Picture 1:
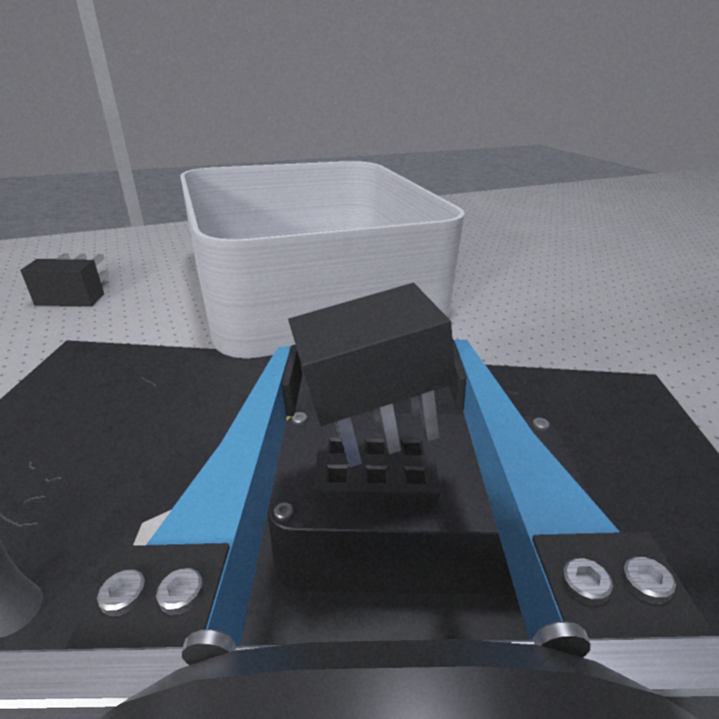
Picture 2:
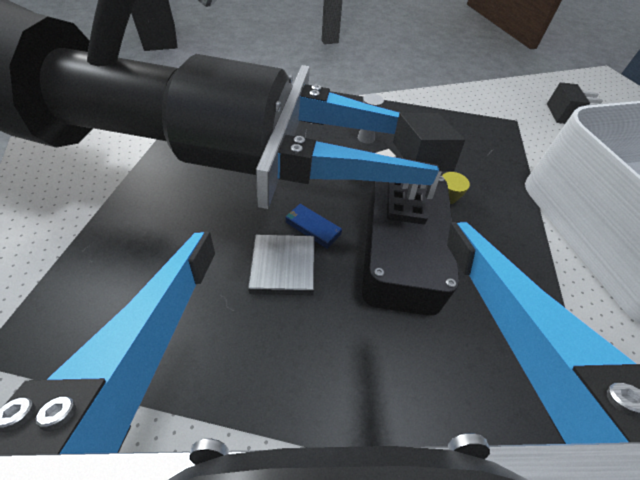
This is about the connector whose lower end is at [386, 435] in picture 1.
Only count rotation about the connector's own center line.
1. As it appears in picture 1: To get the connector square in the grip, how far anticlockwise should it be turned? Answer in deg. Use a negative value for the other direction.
-15.5
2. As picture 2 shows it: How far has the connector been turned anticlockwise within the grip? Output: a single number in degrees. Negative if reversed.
+15.5
